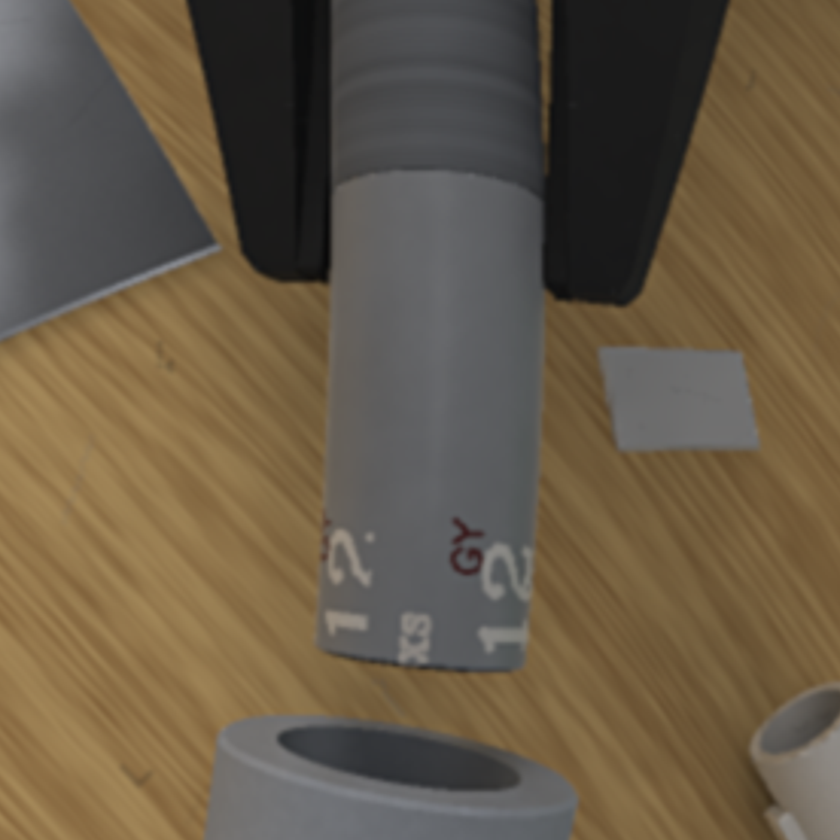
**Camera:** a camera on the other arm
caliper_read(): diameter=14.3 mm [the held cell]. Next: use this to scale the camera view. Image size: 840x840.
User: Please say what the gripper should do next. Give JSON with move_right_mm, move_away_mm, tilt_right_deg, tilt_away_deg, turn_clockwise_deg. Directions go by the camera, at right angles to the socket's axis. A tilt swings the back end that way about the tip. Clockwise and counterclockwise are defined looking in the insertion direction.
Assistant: {"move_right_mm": -0.3, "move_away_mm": 0.4, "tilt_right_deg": 4, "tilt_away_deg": -2, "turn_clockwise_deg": 0}
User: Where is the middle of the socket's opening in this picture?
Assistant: (399, 756)
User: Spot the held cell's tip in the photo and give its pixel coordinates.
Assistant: (419, 659)
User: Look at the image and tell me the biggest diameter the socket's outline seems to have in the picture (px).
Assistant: 248
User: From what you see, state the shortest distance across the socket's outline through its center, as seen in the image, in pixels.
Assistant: 50
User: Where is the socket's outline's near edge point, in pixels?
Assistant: (394, 783)
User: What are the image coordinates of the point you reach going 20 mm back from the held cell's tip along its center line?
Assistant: (436, 358)
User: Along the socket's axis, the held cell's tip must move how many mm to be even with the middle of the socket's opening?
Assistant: 6.7 mm
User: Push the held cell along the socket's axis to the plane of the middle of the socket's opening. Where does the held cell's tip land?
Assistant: (403, 757)
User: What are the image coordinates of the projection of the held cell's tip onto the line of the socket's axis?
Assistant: (414, 658)
